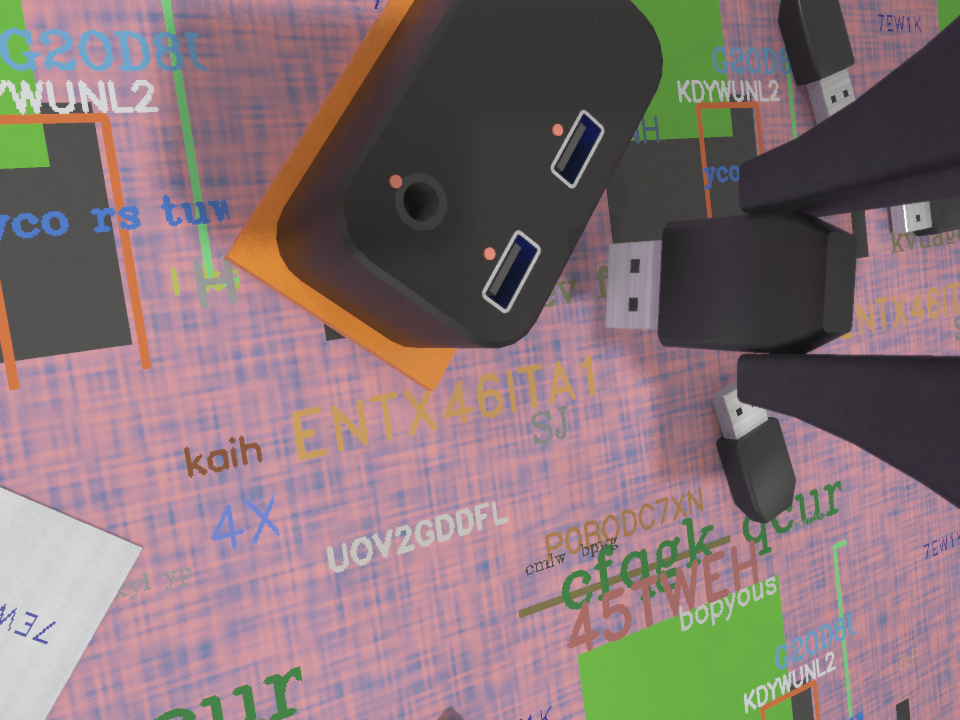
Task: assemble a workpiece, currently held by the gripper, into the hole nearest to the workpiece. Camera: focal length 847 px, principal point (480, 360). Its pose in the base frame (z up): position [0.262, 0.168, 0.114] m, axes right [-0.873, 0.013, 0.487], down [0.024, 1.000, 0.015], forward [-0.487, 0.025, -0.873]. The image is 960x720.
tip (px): (617, 286)
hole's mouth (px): (511, 271)
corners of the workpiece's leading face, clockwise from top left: (608, 243), (631, 246), (627, 328), (604, 327)
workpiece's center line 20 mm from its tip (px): (727, 284)
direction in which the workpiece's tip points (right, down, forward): [-0.55, -0.06, 0.83]
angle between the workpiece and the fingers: 5°
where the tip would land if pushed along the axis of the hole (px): (530, 295)
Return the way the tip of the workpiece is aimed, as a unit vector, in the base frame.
[0.07, -0.05, -1.00]
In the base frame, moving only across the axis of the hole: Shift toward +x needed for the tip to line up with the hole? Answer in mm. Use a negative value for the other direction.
3.7
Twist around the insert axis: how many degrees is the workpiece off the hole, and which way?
31°, counterclockwise
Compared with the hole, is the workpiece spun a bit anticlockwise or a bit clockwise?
anticlockwise
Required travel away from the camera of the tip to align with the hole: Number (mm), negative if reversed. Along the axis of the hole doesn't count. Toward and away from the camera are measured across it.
-3.2
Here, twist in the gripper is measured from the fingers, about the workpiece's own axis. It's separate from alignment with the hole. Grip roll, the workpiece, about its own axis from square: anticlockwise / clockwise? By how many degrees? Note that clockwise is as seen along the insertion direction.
0°
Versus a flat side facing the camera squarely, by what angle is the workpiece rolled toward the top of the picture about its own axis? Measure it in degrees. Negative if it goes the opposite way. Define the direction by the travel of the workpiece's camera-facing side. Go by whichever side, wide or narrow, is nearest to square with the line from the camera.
4
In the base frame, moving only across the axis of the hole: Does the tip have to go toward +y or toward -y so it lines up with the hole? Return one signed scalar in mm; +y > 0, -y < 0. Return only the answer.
-3.8
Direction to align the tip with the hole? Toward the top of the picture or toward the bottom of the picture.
up
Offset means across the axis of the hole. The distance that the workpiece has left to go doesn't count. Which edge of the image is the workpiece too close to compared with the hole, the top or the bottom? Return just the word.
bottom
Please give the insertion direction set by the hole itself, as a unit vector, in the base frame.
[0.00, 0.00, -1.00]
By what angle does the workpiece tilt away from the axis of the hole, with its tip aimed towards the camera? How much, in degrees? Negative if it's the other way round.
4
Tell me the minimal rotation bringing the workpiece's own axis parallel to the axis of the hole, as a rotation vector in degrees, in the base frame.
[3, 4, 0]
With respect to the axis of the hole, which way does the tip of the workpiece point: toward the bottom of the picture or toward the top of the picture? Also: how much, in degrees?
up, 3°
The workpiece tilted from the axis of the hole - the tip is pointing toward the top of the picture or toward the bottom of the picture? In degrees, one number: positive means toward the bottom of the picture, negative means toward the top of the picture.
-3
